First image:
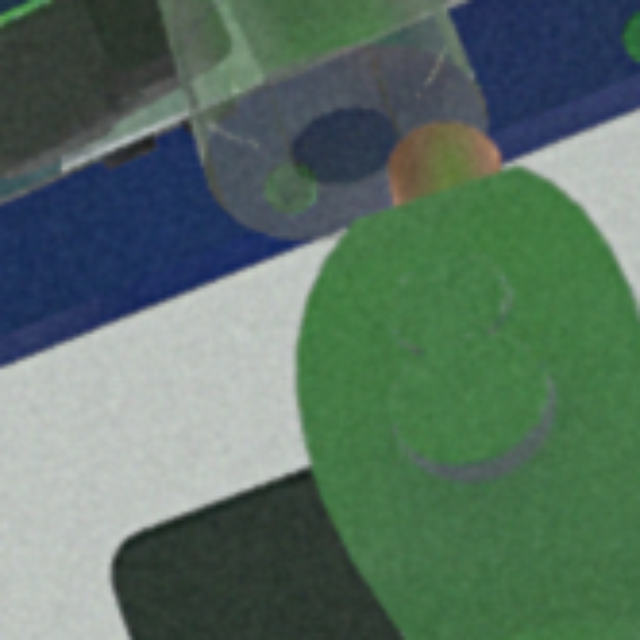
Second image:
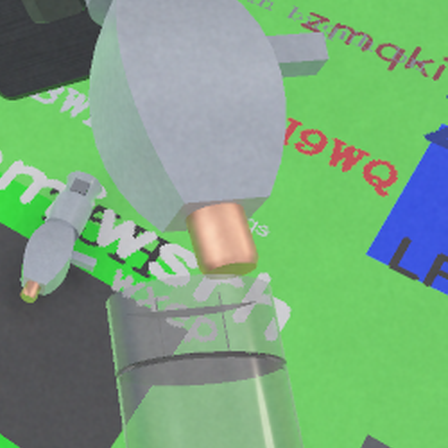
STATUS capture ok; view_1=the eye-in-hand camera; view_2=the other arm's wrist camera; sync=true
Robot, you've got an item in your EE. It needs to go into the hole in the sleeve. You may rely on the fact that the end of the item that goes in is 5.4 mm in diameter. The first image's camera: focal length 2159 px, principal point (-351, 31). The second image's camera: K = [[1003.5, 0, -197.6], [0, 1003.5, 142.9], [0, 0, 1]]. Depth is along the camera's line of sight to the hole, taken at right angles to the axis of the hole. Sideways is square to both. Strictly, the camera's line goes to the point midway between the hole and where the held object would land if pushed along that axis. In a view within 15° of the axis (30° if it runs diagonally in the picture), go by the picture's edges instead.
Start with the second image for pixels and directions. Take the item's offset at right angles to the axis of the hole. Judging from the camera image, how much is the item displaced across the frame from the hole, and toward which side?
4.2 mm toward the right

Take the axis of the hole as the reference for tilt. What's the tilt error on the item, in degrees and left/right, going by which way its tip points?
5° right

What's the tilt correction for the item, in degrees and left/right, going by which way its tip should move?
5° left
